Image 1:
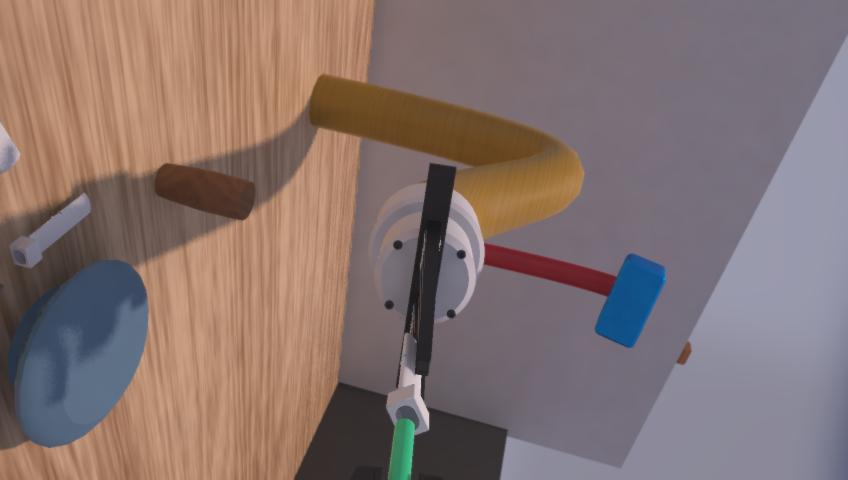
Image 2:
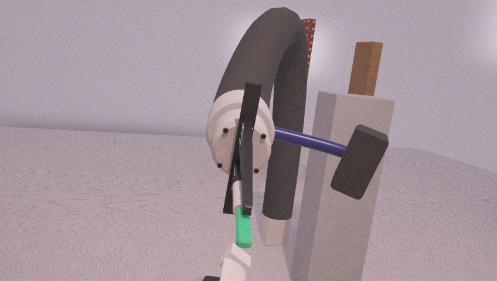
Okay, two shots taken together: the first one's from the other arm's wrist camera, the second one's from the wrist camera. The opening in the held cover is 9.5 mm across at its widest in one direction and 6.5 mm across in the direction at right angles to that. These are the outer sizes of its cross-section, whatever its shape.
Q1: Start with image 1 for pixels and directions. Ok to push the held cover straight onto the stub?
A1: No. Swing the held cover's tail end 5 deg toward the viewer, pivoting on its leading end. Turn it 31 deg anticlockwise, as seen from its tail end. Shift the held cover 0.7 mm to the left and 4.6 mm toward the viewer. Then slide it straight on.
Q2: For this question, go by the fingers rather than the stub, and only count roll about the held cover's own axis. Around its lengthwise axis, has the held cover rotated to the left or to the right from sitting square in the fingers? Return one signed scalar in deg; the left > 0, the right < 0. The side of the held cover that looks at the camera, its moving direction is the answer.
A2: 31
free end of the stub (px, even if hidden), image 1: (404, 427)
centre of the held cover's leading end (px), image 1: (407, 418)
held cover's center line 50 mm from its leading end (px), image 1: (412, 352)
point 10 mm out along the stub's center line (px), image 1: (406, 408)
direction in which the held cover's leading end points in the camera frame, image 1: [-0.02, 0.25, -0.97]
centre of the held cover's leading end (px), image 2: (236, 255)
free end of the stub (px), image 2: (244, 245)
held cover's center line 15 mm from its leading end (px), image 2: (233, 274)
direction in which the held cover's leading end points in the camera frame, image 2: [0.06, -0.32, 0.94]
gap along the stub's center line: 11.2 mm
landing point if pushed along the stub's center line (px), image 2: (236, 242)
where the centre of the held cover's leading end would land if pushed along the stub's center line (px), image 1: (405, 440)
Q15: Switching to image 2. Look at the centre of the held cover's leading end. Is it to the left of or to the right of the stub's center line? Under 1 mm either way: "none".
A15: left
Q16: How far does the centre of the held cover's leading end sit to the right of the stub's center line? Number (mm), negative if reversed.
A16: -4.3
